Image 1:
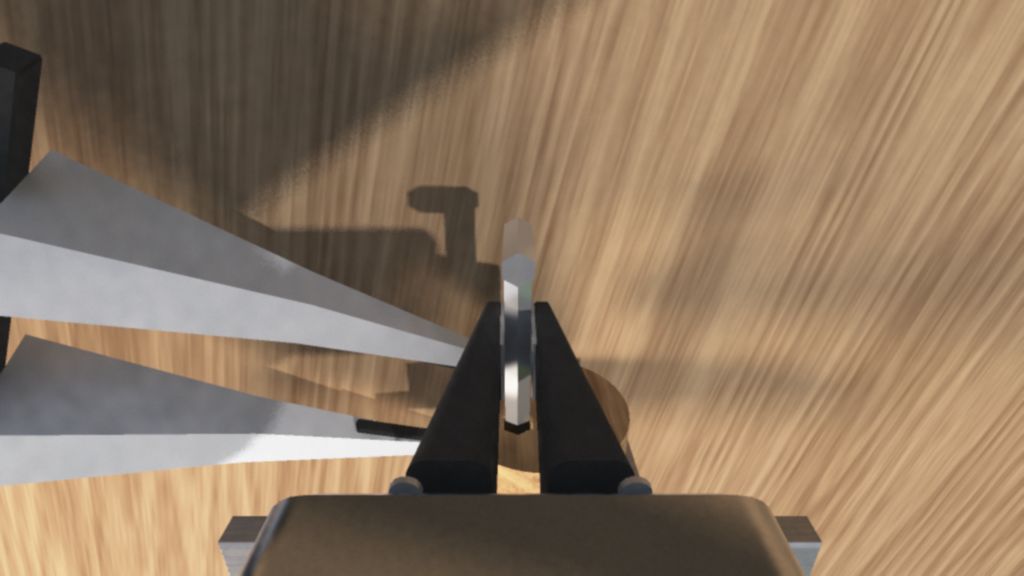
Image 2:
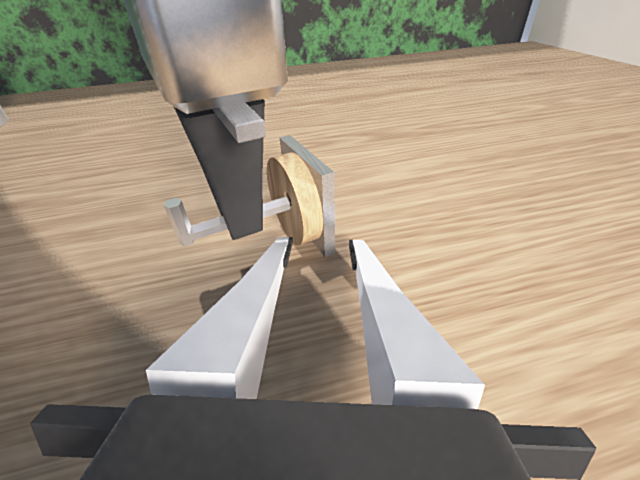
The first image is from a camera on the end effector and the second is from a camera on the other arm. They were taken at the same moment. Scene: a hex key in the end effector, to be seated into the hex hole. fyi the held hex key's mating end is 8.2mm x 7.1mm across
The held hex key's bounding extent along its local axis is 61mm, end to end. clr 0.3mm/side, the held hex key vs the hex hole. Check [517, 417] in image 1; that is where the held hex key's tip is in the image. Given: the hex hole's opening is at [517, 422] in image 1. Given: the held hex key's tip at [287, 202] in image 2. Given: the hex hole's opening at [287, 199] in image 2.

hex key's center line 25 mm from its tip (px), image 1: [517, 345]
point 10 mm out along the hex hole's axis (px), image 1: [517, 395]
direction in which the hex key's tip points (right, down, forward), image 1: [0.00, 0.89, 0.45]
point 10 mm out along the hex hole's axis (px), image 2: [271, 204]
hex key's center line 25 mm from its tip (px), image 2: [245, 216]
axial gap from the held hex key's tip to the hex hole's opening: 0.0001 m
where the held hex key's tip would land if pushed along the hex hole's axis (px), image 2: [288, 202]
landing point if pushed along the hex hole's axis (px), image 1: [517, 417]
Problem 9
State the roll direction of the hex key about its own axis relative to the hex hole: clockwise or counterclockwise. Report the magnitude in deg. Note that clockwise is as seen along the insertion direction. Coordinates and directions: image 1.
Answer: 2.0° clockwise
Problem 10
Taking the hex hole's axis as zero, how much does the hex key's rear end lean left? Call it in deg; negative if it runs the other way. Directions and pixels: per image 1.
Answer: 0.0
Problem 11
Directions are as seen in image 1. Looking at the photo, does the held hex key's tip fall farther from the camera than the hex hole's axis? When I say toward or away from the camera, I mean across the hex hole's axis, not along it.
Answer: yes
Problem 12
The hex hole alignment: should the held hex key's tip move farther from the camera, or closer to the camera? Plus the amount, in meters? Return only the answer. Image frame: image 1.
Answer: 0.0022 m closer
